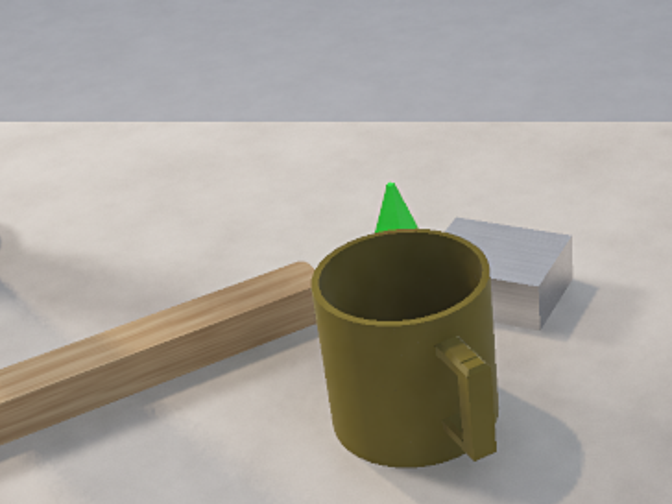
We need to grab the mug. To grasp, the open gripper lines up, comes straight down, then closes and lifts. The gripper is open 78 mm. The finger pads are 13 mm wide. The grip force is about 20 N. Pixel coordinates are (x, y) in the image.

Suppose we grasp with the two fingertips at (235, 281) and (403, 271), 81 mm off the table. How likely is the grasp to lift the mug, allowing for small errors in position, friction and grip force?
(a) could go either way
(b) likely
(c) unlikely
a
